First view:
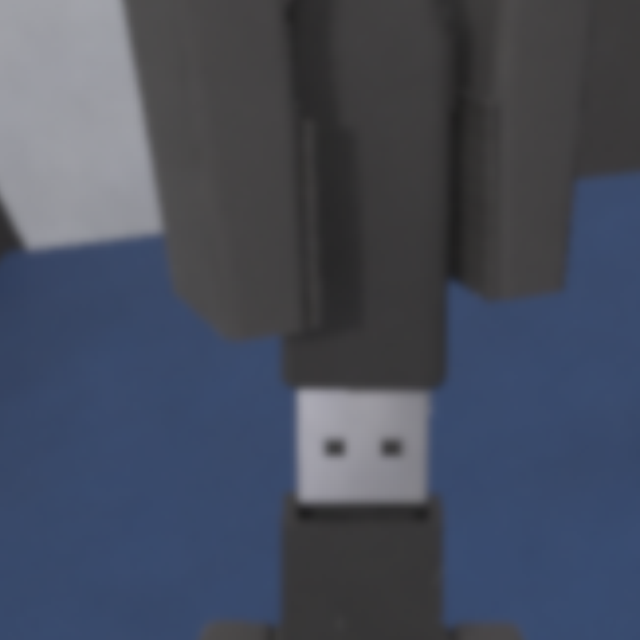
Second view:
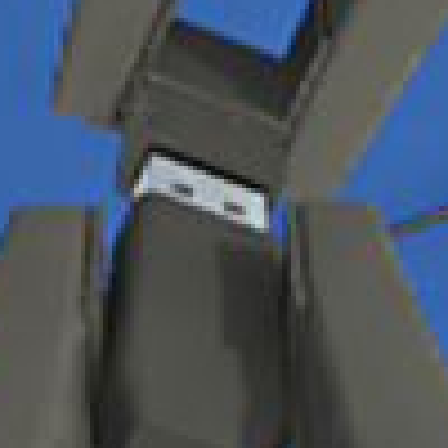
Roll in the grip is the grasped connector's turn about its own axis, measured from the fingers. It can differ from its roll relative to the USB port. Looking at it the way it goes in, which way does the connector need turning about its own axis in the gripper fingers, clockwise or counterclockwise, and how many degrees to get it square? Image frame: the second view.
23° counterclockwise
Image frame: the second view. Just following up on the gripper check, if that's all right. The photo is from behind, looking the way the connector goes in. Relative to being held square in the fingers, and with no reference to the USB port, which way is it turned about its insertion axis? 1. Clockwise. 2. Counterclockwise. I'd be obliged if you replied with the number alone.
1
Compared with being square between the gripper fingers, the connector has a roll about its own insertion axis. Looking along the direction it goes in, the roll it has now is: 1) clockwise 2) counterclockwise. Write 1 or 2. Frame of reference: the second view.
1
